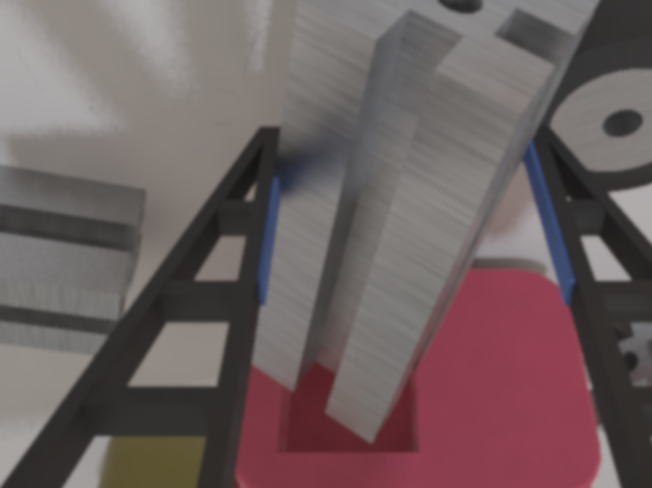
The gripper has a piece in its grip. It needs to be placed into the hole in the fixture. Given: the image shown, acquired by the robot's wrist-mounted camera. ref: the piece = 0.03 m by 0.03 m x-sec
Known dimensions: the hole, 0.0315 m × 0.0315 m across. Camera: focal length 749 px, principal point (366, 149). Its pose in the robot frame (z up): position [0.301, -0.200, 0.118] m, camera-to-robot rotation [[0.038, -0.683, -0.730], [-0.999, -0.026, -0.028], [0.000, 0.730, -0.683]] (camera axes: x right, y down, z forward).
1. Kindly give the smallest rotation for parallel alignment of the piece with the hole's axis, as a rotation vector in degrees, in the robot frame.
[0, 0, 10]
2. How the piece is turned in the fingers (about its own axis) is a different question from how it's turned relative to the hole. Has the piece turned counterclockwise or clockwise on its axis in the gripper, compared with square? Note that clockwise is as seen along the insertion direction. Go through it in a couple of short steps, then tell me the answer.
Across its tip, its midline runs from (290, 311) to (406, 385)
Square in the fingers, that would run from (278, 341) to (414, 353)
So it's rolled about 30° clockwise
Answer: clockwise
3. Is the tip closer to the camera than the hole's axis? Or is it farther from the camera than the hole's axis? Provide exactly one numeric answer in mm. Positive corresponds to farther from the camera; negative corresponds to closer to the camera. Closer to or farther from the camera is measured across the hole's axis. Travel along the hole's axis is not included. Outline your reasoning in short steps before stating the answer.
Tip at (347, 347), hole at (349, 385)
Gap along the axis ≈ 18.0 mm
Pushed straight in, it lands at (348, 384)
Its miss has a component of 0.8 px farther from the camera
Scale that way ≈ 4.02 px/mm
Offset = 0.8 / 4.02 = 0.2 mm
Answer: 0.2
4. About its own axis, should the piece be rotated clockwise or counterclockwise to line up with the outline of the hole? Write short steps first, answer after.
Across its tip, its midline runs from (290, 311) to (406, 385)
Matched to the hole, that would run from (278, 341) to (414, 353)
So it's rolled about 30° clockwise
Answer: counterclockwise
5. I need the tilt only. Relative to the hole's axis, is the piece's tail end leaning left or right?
right
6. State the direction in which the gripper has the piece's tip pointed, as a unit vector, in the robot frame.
[-0.99, 0.14, 0.00]
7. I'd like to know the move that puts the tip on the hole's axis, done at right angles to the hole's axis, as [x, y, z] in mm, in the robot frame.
[0.0, -0.1, 0.2]
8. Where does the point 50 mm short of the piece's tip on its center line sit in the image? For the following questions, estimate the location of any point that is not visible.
(393, 204)
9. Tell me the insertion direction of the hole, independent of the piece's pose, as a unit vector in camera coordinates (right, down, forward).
[0.00, 0.68, 0.73]
